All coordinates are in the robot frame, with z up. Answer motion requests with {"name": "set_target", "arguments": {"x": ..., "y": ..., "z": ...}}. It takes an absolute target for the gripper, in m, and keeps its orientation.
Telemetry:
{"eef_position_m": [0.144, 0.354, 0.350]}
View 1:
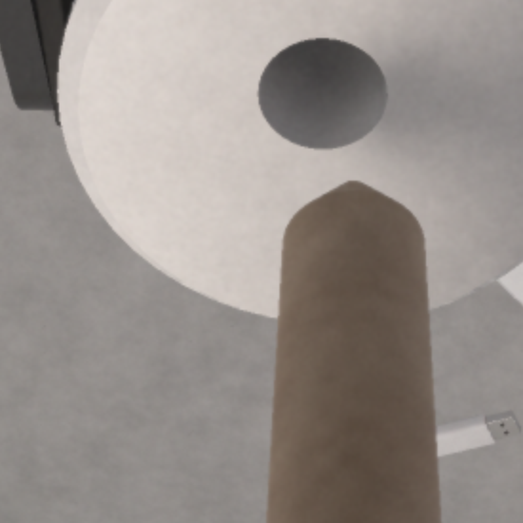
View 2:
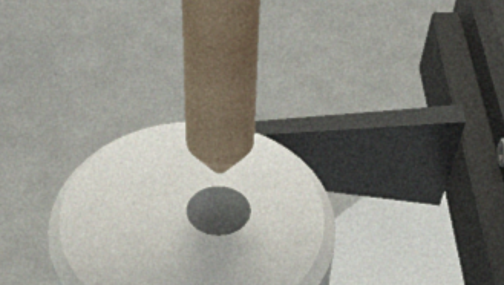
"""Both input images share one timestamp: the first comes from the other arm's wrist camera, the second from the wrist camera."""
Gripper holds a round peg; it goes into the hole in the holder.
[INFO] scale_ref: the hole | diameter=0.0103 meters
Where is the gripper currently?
[0.144, 0.354, 0.350]
